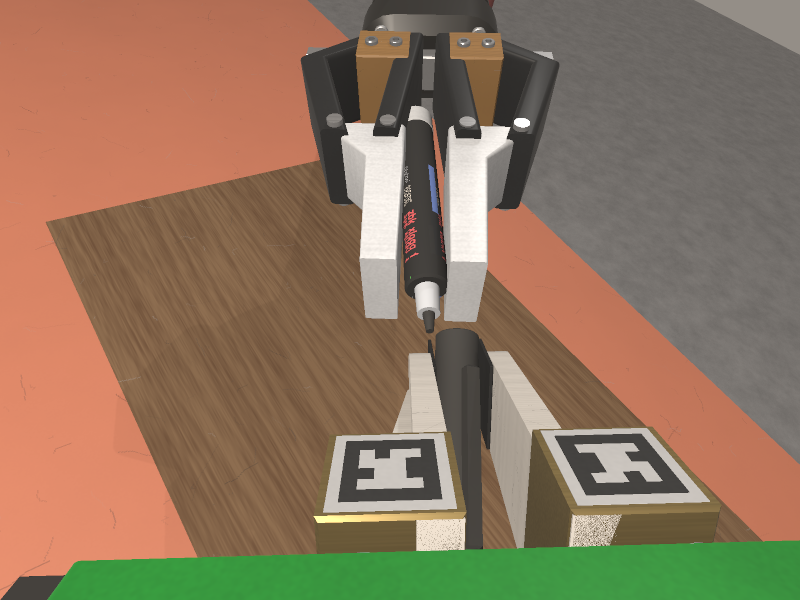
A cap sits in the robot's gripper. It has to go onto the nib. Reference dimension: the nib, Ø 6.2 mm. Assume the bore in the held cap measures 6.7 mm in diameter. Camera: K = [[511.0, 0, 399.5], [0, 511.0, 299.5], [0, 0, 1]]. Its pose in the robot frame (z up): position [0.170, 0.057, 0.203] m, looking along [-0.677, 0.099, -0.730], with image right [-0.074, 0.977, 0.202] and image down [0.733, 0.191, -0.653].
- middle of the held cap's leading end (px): (457, 336)
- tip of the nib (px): (429, 331)
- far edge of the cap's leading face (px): (457, 343)
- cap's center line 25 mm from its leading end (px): (457, 445)
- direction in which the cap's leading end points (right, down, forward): [0.05, -0.90, 0.44]
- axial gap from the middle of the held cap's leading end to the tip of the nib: 1.1 mm
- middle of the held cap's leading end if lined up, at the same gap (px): (430, 335)
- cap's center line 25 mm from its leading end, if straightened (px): (468, 438)
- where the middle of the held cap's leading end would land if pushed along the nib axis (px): (456, 332)

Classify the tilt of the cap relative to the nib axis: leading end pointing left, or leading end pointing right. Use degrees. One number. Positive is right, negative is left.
5

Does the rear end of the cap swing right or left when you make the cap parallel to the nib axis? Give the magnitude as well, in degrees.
right, 5 degrees

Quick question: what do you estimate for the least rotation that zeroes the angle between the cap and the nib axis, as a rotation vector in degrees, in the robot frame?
[2, -11, 2]

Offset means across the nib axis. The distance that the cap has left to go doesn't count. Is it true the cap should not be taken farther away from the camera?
Yes

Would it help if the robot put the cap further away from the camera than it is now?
No

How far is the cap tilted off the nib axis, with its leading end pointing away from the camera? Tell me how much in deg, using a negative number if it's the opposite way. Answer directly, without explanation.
-10

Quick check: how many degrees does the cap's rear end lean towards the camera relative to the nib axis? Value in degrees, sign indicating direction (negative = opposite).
-10

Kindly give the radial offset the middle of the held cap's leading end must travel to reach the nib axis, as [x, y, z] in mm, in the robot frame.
[0.7, -6.3, -0.7]
